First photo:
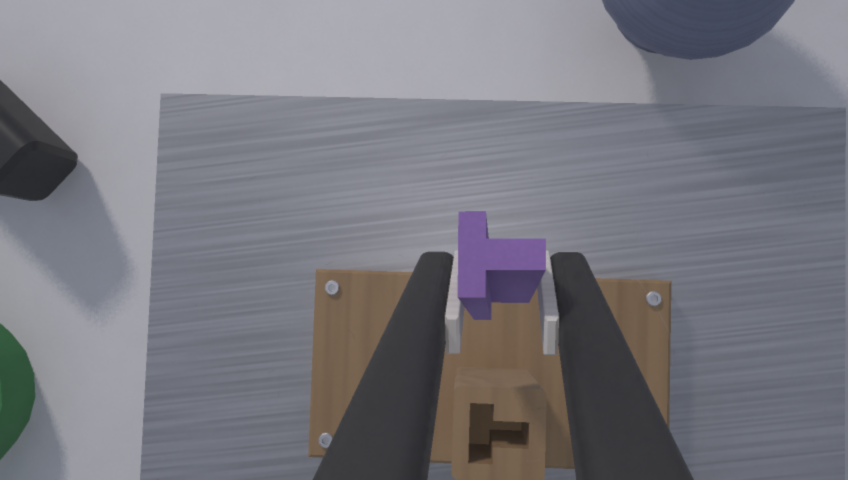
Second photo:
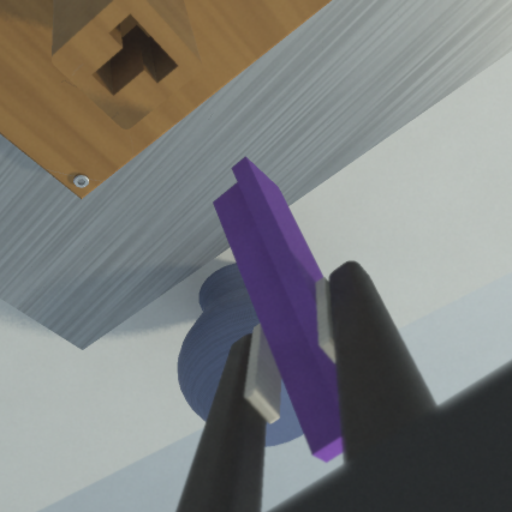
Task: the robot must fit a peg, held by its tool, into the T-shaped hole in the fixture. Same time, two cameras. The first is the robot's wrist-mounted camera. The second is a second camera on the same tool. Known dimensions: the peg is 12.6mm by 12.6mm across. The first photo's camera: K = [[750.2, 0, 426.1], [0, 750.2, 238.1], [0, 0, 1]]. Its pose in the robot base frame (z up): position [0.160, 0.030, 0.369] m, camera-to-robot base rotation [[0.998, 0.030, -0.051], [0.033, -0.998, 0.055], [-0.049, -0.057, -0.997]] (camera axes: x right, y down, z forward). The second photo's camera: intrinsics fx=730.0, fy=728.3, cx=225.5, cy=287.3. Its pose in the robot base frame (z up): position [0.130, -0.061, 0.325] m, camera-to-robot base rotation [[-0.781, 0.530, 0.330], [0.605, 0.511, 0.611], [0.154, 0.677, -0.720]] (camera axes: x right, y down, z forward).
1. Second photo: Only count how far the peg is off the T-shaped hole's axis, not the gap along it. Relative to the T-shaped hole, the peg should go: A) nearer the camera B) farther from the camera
A

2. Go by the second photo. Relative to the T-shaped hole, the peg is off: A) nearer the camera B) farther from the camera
B

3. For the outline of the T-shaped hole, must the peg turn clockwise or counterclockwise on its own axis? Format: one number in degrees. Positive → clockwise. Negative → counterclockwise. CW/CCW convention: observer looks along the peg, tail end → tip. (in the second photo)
1

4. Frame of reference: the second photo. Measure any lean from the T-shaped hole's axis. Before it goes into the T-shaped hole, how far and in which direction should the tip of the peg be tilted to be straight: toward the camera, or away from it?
3° away from the camera

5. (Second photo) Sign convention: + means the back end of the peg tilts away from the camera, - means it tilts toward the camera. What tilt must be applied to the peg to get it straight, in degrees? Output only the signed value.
-3

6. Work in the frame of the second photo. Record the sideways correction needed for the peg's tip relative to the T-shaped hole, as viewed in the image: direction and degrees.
Right, 5°

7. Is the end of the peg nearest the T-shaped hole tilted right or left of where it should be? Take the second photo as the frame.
left

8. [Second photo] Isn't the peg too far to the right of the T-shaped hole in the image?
Yes
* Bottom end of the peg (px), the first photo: [501, 292]
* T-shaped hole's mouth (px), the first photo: [498, 434]
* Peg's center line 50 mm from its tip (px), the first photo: [501, 266]
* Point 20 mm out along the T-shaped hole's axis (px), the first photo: [503, 453]
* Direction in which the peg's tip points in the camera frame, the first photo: [0.10, 0.16, 0.98]
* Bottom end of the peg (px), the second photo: [240, 189]
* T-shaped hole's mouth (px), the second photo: [128, 63]
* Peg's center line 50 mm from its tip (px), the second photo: [317, 364]
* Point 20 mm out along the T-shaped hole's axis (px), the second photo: [134, 113]
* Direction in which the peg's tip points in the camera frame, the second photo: [-0.25, -0.69, 0.67]
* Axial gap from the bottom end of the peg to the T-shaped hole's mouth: 10 mm
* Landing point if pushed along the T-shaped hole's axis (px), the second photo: [233, 165]
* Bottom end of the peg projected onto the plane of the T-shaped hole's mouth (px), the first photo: [499, 292]

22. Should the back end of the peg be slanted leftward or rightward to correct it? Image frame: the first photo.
It should be slanted rightward.
